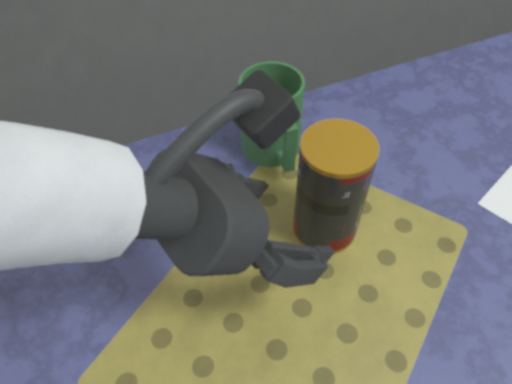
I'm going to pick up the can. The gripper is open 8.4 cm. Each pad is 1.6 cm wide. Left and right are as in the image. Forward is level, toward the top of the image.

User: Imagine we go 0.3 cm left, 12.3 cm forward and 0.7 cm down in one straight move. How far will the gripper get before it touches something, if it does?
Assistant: About 3.0 cm
